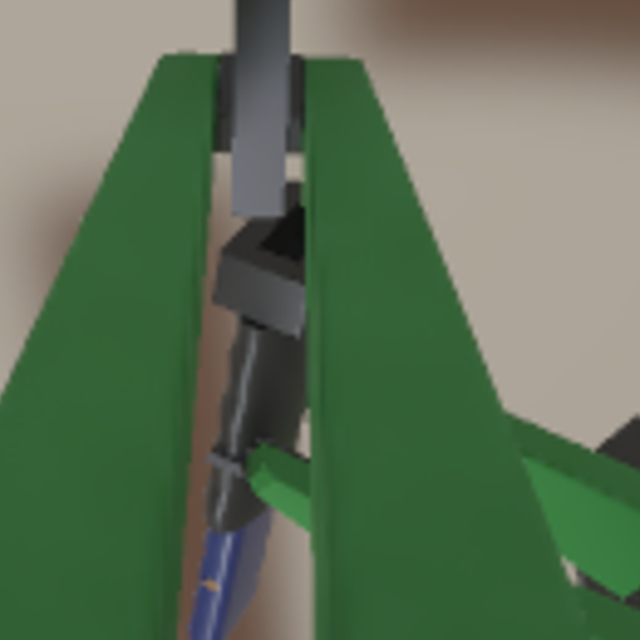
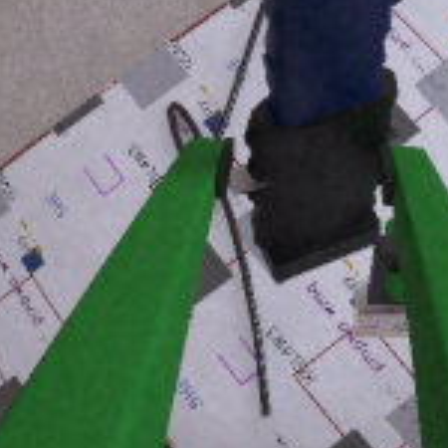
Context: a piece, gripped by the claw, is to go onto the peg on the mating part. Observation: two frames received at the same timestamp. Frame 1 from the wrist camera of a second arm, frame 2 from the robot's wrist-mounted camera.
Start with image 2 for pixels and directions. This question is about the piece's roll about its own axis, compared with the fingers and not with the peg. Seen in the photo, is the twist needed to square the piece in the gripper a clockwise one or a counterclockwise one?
It's a clockwise twist.
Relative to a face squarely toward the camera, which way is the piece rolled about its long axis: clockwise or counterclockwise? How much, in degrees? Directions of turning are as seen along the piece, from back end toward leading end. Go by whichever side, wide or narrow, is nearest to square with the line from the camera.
28° counterclockwise
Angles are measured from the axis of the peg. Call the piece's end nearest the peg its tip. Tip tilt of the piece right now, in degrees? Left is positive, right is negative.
+2°
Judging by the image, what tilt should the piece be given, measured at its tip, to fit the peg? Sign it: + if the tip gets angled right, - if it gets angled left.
2°
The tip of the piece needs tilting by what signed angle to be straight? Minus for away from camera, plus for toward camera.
-7°
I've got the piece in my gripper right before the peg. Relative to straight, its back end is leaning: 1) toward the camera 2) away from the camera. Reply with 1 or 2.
2
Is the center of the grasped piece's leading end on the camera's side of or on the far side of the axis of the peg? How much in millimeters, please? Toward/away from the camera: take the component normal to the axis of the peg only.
10 mm to the camera's side
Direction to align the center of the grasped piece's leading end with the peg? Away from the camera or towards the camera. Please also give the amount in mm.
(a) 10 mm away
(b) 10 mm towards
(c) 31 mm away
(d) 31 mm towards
a
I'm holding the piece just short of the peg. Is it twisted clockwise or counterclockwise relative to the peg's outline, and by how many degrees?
Counterclockwise, 24 degrees.
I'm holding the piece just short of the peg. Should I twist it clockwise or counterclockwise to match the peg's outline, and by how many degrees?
Clockwise, 24 degrees.
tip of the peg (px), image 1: (258, 183)
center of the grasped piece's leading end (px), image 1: (301, 228)
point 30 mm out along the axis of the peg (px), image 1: (253, 369)
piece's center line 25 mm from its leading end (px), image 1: (274, 360)
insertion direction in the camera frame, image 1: [0.02, -0.89, -0.46]
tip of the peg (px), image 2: (407, 242)
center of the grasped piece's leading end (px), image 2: (314, 237)
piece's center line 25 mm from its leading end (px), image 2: (318, 181)
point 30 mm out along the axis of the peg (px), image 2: (419, 199)
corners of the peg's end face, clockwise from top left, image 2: (380, 236), (434, 235), (434, 248), (381, 249)
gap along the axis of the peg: 24 mm
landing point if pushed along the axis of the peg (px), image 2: (316, 267)
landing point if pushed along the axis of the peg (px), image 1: (308, 86)
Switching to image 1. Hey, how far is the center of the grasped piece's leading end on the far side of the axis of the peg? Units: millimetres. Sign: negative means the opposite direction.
24
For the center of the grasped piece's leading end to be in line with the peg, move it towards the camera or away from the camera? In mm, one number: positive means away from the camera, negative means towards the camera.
-24
